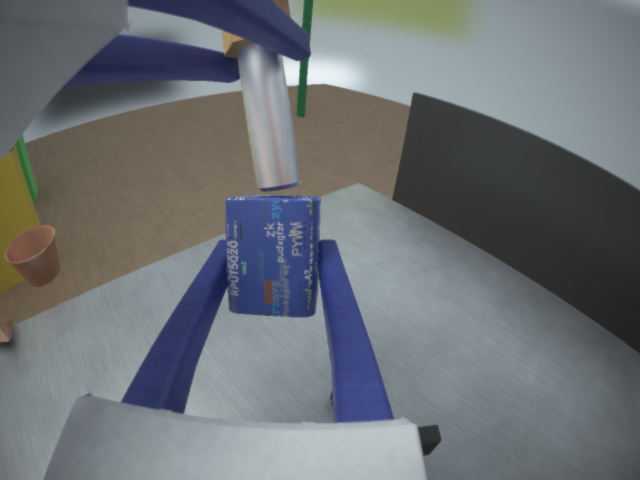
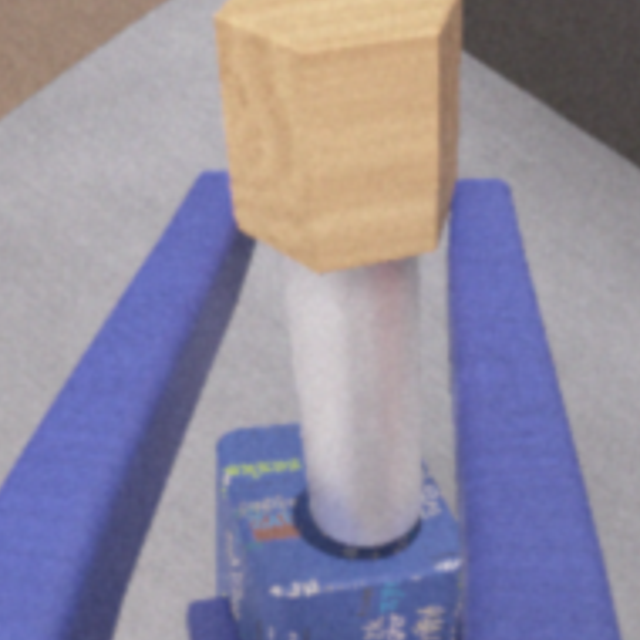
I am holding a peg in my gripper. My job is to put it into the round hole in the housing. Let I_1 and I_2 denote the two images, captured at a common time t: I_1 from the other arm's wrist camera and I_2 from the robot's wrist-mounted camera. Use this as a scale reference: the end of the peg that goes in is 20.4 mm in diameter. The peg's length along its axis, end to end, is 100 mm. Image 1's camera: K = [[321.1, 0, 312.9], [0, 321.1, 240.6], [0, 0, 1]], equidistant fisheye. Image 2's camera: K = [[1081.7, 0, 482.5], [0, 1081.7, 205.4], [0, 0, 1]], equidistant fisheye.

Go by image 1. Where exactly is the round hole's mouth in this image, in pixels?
(278, 196)
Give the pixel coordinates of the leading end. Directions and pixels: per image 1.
(280, 188)
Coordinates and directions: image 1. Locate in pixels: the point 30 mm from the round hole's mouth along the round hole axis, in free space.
(280, 133)
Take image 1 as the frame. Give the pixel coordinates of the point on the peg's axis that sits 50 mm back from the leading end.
(263, 81)
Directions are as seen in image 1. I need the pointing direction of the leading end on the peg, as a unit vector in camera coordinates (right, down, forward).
[0.15, 0.95, 0.26]
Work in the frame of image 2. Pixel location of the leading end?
(366, 508)
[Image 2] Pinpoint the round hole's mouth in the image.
(356, 516)
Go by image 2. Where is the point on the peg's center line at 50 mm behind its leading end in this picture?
(353, 298)
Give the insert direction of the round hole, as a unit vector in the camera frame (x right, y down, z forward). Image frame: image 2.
[-0.14, 0.90, 0.41]
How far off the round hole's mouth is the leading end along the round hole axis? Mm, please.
4.0 mm
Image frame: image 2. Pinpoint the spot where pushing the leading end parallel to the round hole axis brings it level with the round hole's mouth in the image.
(365, 524)
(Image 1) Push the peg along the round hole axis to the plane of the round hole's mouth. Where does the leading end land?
(279, 197)
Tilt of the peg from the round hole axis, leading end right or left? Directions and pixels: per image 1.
right
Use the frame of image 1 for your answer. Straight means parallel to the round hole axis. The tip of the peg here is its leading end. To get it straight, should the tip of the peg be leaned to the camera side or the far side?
Lean it 5° to the camera side.
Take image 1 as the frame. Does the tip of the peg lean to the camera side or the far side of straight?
It leans to the far side, by 5°.
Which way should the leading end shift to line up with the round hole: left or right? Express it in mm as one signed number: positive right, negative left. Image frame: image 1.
-0.5
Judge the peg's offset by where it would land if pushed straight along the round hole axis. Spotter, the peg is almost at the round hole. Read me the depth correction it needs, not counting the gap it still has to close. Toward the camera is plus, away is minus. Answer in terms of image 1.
-2.8 mm
